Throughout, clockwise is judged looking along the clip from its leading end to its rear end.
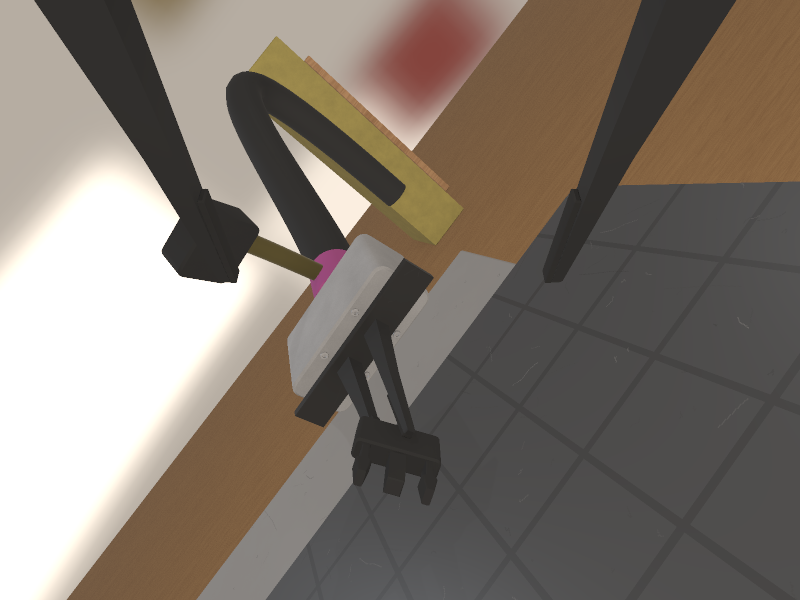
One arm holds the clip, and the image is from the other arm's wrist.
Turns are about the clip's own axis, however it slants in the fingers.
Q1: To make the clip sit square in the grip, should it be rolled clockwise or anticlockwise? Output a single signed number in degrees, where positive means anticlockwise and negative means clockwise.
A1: -19
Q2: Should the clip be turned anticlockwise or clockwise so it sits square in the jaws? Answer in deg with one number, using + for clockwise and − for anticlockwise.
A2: 19
